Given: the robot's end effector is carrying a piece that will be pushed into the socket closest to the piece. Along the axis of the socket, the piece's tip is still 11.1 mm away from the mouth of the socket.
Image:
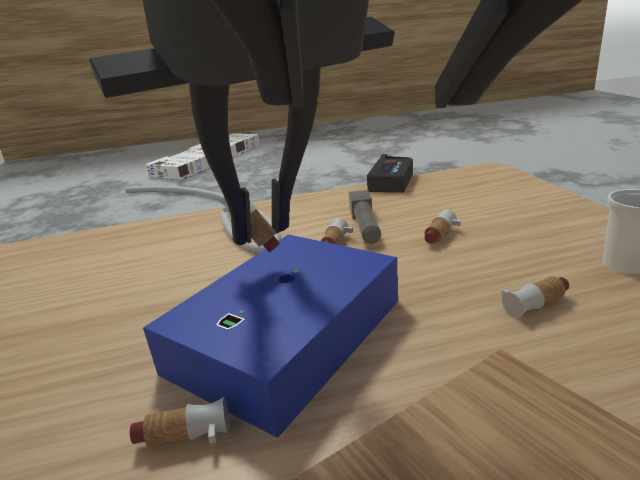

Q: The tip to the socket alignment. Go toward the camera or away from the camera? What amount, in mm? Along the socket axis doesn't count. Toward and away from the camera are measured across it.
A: toward, 12.2 mm
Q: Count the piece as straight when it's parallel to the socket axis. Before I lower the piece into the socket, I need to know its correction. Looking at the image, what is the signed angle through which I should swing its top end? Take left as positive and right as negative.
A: -31°
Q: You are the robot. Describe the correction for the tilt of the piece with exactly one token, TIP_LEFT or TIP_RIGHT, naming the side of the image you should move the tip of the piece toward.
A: TIP_LEFT
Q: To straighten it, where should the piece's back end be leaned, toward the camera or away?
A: It should be leaned toward the camera.
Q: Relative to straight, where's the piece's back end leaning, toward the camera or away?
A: It's leaning away from the camera.
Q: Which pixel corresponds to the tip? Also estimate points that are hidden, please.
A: (274, 247)
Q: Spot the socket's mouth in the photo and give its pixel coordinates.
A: (286, 278)
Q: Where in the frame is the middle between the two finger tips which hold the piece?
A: (261, 235)
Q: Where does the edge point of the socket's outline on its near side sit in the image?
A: (287, 282)
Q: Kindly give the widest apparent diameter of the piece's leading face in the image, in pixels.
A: 15 px
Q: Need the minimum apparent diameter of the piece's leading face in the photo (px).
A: 2 px
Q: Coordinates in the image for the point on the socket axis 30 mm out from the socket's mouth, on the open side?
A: (278, 220)
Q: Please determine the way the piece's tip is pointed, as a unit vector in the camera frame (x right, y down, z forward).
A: [0.62, 0.77, 0.17]
